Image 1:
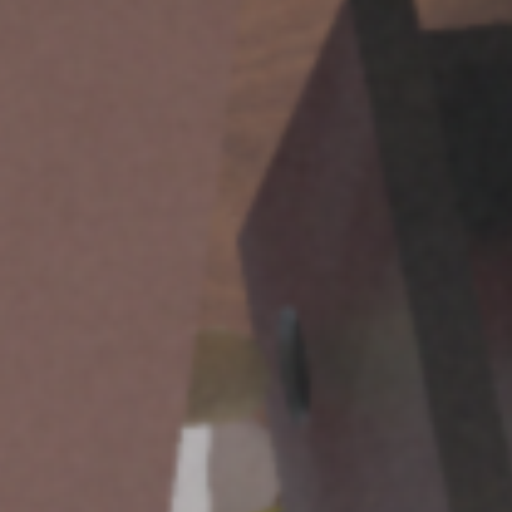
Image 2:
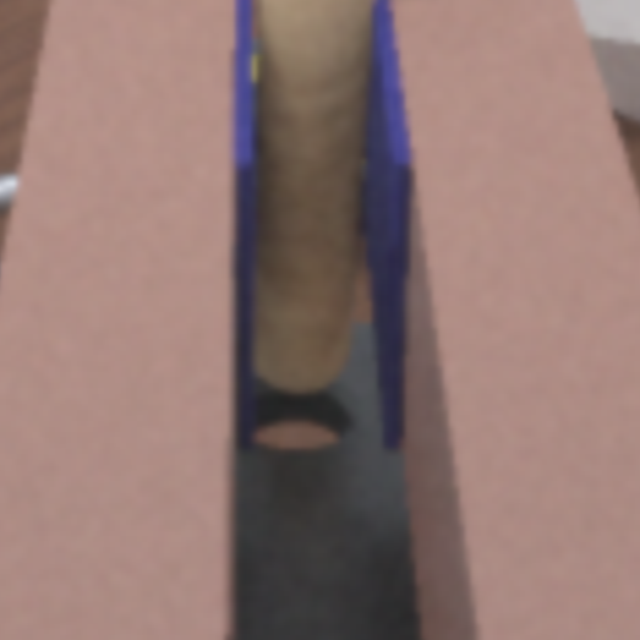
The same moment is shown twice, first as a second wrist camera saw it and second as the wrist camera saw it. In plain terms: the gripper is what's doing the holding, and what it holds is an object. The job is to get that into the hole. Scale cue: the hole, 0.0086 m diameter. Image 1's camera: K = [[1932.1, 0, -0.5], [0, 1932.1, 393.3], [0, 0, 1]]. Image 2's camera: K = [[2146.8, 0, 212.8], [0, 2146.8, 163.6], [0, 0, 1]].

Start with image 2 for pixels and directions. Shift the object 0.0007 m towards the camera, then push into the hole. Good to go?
No. Tilt the object's rear end 2° left, pivoting on its tip. Then make that move, and guide it straight in.
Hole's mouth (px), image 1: (293, 367)
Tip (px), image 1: (267, 373)
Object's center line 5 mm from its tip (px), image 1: (209, 377)
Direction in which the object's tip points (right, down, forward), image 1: [1.00, -0.07, 0.07]
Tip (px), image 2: (296, 382)
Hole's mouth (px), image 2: (295, 408)
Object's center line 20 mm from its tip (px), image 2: (309, 164)
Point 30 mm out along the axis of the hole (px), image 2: (296, 72)
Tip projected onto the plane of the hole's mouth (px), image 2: (296, 403)
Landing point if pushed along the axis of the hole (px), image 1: (292, 370)
